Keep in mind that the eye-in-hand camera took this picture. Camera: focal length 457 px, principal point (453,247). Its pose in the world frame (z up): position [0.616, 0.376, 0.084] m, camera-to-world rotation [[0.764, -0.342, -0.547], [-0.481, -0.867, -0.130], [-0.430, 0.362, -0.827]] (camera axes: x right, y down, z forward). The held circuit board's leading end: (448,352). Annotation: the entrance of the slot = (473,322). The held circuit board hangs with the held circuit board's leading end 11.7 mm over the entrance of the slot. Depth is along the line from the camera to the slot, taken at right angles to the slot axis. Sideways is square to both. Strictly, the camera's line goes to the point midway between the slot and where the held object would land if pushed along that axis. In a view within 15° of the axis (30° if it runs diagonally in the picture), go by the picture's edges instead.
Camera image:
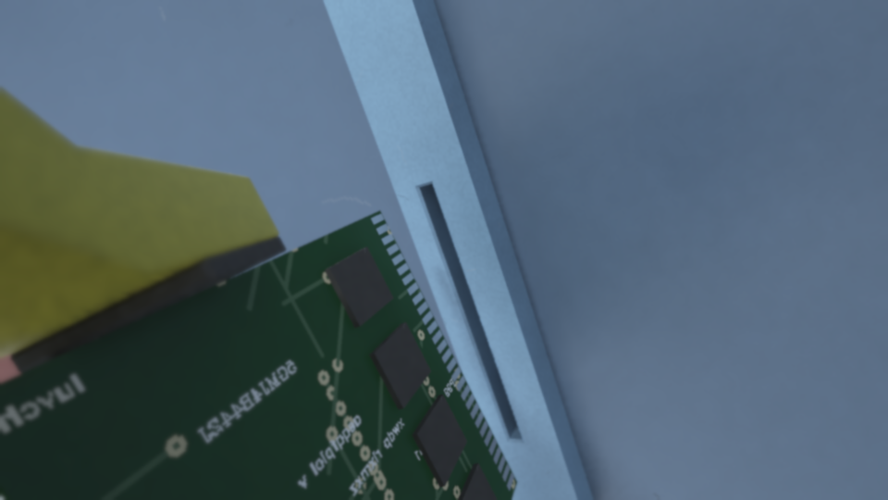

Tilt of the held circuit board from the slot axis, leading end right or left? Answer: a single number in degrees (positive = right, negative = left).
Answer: -1
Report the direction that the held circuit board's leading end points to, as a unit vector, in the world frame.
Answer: [-0.11, -0.03, -0.99]
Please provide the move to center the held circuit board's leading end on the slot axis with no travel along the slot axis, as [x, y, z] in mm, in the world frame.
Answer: [0.0, -0.2, 0.0]
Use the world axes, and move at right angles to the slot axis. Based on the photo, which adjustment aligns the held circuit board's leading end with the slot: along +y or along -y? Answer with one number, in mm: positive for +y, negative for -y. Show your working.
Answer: Move right ≈ 0.2 mm, along [0.46, -0.89, 0.00]
Move to the far side ≈ 0.2 mm, along [-0.89, -0.46, 0.00]
y: 0.2 × -0.89 + 0.2 × -0.46 = -0.3 mm
Answer: -0.3
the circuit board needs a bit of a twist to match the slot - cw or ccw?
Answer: cw
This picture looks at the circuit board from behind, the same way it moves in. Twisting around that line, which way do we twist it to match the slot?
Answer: Clockwise.
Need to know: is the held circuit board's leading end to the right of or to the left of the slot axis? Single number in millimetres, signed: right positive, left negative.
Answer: -0.2
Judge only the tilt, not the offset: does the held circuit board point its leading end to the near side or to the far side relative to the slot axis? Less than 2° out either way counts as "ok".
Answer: far side
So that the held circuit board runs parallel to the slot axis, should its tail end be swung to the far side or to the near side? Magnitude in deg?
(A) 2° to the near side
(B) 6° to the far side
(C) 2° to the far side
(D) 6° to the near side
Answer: B
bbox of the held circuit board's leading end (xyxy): [376, 214, 515, 478]
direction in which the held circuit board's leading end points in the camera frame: [0.36, -0.30, 0.88]
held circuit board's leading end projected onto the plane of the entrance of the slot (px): (473,321)
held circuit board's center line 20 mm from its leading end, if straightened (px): (391,424)
